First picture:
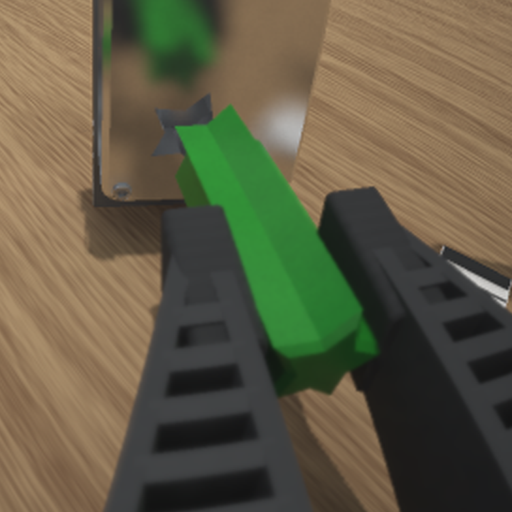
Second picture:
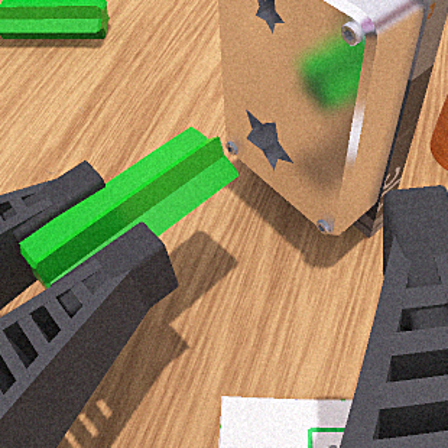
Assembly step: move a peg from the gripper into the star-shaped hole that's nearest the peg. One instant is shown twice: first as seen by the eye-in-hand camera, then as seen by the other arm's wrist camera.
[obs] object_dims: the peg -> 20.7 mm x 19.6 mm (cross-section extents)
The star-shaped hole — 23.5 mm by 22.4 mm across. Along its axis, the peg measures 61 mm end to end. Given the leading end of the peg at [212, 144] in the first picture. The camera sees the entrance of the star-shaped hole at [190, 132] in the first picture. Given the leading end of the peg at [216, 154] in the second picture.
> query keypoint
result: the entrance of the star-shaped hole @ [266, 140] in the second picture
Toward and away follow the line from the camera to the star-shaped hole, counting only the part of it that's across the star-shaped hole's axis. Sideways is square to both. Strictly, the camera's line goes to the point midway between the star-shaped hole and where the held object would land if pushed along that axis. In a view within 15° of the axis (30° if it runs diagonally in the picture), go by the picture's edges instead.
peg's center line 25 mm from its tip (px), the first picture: [249, 213]
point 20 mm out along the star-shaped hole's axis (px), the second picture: [217, 174]
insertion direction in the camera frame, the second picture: [0.70, -0.51, 0.50]
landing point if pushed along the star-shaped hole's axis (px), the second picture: [266, 120]
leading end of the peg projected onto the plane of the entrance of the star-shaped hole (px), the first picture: [194, 100]
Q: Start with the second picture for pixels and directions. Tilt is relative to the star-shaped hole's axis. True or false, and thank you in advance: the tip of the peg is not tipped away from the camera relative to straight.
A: False
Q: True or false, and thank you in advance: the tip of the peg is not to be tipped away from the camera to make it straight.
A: True
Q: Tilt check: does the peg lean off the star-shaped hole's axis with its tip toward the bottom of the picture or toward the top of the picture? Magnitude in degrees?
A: up, 1°
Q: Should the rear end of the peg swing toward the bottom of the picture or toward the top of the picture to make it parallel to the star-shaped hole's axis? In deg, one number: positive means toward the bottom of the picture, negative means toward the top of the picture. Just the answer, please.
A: -1
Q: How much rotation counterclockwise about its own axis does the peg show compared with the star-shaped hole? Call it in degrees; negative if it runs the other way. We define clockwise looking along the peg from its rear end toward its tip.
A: 5
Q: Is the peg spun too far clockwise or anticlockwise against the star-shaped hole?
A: anticlockwise
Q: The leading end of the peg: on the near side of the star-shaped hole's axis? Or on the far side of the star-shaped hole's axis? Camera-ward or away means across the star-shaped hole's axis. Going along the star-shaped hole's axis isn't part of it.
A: near side
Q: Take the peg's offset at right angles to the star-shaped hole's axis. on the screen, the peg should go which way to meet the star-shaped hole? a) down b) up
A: a
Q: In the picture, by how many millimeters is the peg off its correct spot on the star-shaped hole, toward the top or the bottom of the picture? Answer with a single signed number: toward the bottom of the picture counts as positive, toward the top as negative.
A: -5 mm
